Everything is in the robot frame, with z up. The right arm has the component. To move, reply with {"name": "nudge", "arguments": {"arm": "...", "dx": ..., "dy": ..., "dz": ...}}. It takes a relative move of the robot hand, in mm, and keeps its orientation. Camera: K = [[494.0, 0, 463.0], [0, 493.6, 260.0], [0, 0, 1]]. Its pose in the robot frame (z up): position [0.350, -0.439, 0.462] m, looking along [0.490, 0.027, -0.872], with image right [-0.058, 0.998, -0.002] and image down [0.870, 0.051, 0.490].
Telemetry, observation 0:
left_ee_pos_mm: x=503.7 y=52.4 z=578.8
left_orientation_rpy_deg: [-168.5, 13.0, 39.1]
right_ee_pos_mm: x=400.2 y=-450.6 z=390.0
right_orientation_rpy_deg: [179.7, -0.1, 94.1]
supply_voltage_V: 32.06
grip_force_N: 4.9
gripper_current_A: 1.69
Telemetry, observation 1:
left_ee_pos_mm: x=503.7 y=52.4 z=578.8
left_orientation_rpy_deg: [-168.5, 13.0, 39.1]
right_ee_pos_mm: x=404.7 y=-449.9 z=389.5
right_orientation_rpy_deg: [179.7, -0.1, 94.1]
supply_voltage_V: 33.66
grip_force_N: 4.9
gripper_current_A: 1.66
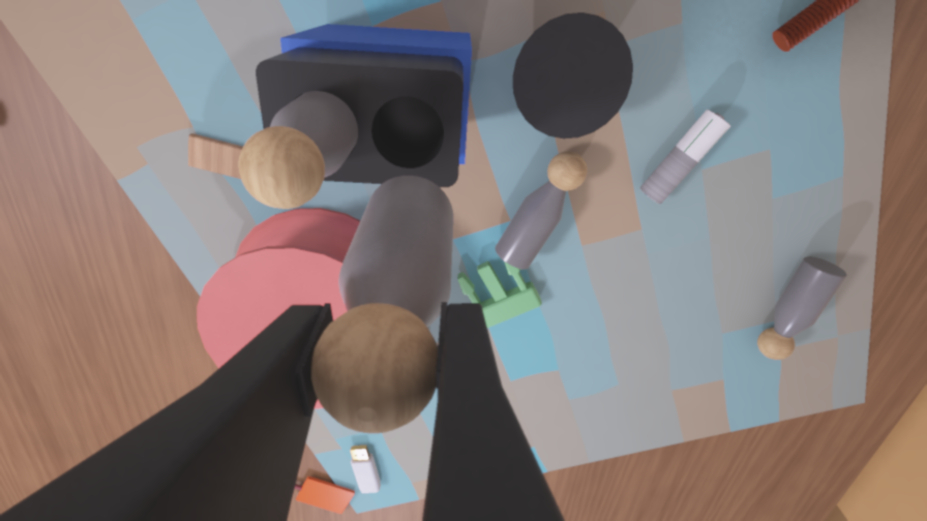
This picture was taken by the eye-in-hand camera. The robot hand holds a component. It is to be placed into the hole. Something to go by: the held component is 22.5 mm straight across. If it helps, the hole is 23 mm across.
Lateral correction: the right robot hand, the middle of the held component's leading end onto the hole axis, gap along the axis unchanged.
{"name": "nudge", "arguments": {"arm": "right", "dx": -11.0, "dy": -4.6, "dz": 0.0}}
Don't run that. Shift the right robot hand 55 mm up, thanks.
{"name": "nudge", "arguments": {"arm": "right", "dx": 0.0, "dy": 0.0, "dz": 55.0}}
